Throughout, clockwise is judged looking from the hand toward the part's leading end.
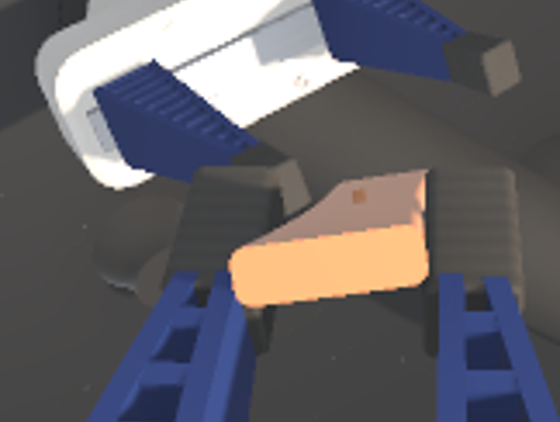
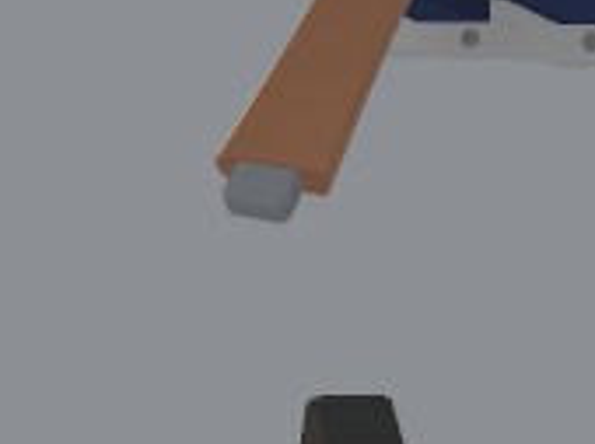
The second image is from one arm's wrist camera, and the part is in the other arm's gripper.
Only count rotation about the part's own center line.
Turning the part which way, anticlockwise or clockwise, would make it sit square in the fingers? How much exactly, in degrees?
8.6 deg clockwise
